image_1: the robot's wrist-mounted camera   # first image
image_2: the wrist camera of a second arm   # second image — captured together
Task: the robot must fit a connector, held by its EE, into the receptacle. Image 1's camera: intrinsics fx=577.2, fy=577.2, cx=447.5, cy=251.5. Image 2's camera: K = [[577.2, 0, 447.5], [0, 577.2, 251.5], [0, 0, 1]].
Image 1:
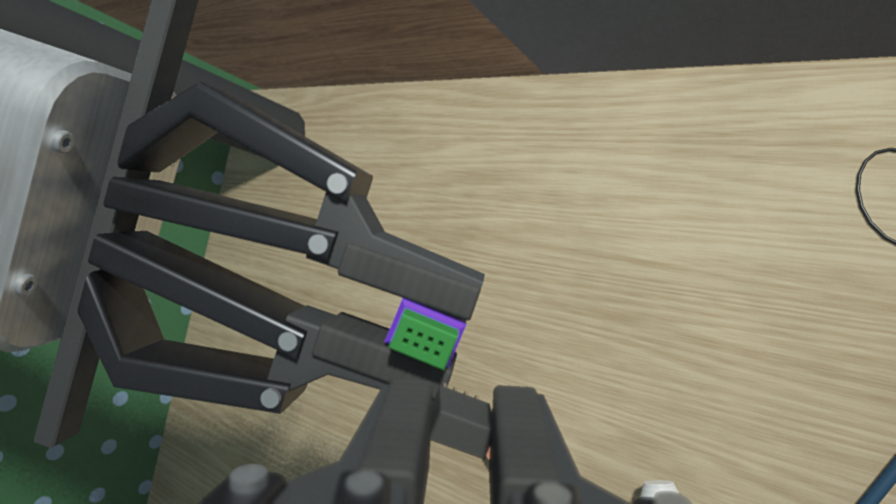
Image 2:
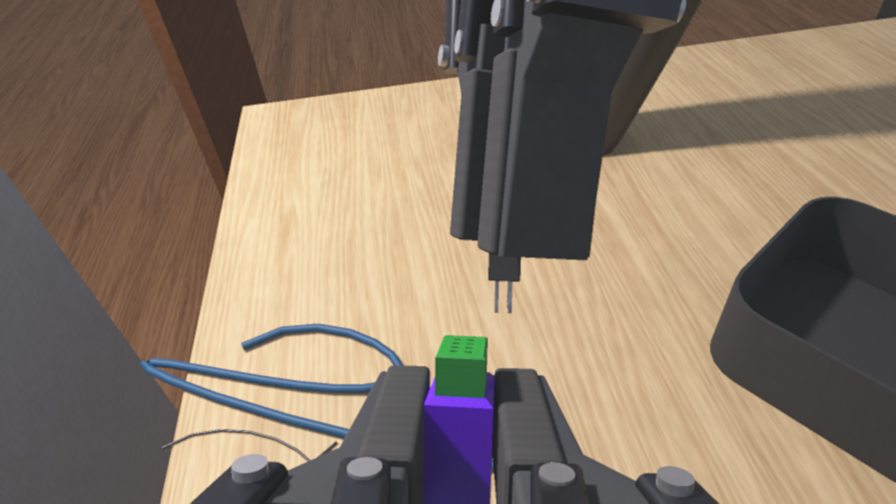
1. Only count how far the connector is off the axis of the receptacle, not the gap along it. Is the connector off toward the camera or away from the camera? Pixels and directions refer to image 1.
away from the camera
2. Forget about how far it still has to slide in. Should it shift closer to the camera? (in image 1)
Yes
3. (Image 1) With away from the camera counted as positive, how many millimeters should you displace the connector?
-9.8 mm
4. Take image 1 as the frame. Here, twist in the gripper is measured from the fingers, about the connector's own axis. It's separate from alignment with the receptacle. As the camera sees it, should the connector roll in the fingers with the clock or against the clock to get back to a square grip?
against the clock
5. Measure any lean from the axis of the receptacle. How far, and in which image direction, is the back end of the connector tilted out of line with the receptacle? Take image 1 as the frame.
3° to the right
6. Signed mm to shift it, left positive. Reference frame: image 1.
9.1 mm
